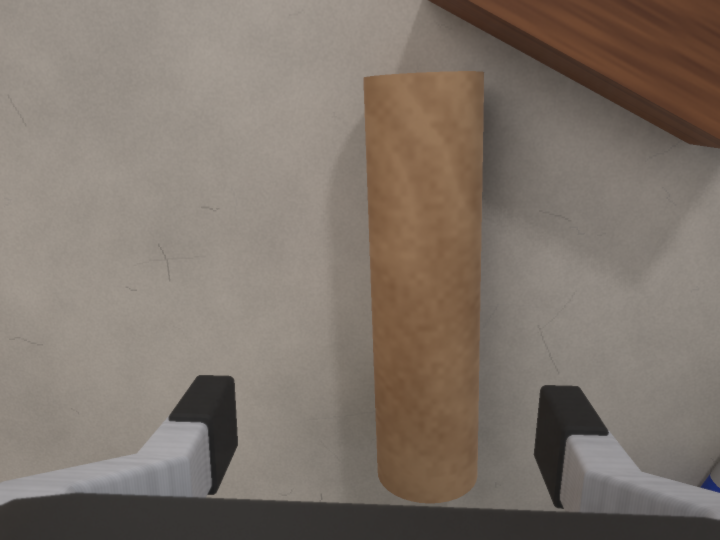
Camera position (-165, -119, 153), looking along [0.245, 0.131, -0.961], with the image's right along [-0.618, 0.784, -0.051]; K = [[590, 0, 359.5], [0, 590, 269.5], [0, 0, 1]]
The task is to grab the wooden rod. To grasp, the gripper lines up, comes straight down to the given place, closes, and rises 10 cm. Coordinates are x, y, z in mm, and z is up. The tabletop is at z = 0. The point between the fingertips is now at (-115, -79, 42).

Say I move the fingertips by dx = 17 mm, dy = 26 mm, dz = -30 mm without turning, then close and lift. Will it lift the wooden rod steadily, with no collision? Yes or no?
Yes

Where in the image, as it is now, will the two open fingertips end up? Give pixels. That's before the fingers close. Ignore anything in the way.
(306, 455) and (539, 464)

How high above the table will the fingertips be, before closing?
13 mm
